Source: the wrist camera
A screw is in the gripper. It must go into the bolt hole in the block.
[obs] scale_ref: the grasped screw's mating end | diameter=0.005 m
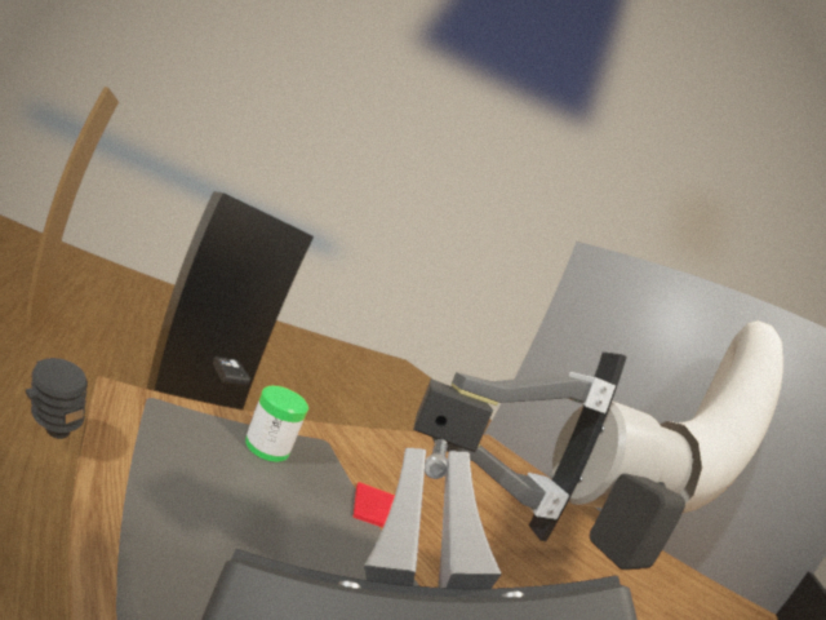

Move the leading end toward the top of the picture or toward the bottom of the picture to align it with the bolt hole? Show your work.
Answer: Leading end at [440, 445], bolt hole at [441, 421]
Gap along the axis ≈ 29.3 mm
Pushed straight in, it lands at [439, 427]
Its miss has a component of 5.9 px toward the bottom of the picture
Scale that way ≈ 2.07 px/mm
Offset = 5.9 / 2.07 = 2.9 mm
=> Up
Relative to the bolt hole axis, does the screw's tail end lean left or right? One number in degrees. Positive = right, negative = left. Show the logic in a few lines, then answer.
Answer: Leading end at [440, 445]
20 mm back along its center line: [436, 463]
If it were straight, that would be at [442, 462]
The difference has a component of 5.4 px left
At about 3.08 px/mm, that's 5.4 / 3.08 = 1.8 mm
Its tail end leans asin(1.8 / 20) = 5° that way, so its leading end points right
=> -5
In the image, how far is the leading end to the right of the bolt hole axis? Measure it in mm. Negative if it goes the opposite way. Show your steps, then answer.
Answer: Leading end at [440, 445], bolt hole at [441, 421]
Gap along the axis ≈ 29.3 mm
Pushed straight in, it lands at [439, 427]
Its miss has a component of 2.0 px left
Scale that way ≈ 2.17 px/mm
Offset = 2.0 / 2.17 = 0.9 mm
=> -0.9
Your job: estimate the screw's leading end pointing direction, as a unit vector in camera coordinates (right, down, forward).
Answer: [0.14, 0.08, 0.99]
